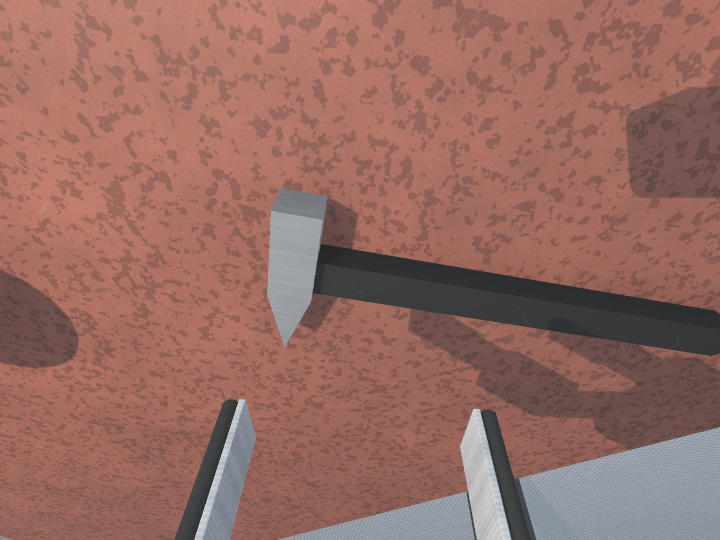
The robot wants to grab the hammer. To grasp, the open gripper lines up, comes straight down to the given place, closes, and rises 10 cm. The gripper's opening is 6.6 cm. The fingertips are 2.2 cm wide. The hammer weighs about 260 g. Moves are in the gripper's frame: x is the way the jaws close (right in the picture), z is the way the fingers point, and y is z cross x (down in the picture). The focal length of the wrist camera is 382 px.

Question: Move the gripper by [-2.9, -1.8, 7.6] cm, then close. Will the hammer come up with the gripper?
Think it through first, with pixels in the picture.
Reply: Open fingertips: [224, 234] and [374, 239]
Their height above the table: 1.6 cm
Way in: clear.
The fingers overlap it by 0.5 cm from their tips.
Width at the pads: 2.4 cm
Once gripped, the pads press on it head-on.
Weight: about 260 g
Center of mass: [332, 269], 2.6 cm horizontally from the middle of where it's gripped
The pads can hold that.
Answer: Yes.

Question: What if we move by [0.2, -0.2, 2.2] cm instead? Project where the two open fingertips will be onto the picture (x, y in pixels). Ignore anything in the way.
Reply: [271, 356] and [459, 364]

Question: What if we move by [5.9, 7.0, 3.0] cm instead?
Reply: [411, 446] and [549, 452]
